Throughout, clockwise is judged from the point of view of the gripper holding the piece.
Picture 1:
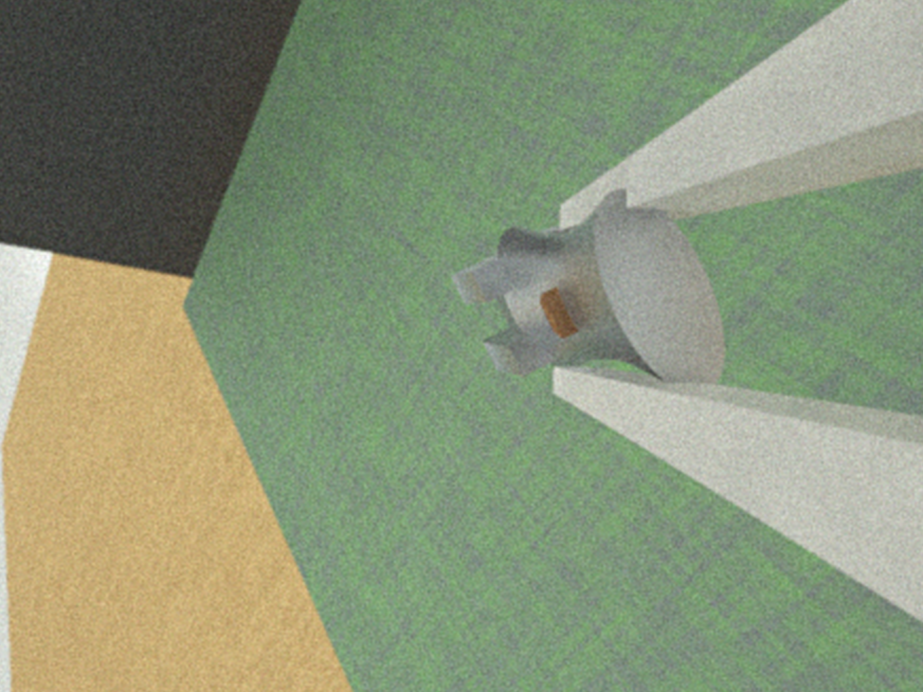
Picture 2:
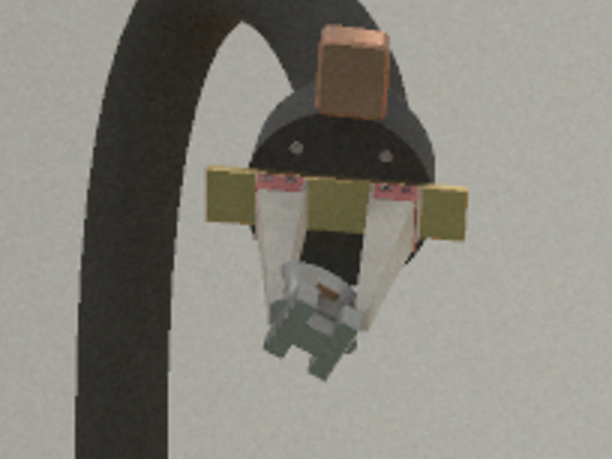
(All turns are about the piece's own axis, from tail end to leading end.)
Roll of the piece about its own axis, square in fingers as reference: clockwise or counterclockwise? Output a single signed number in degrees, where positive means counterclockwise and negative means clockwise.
28
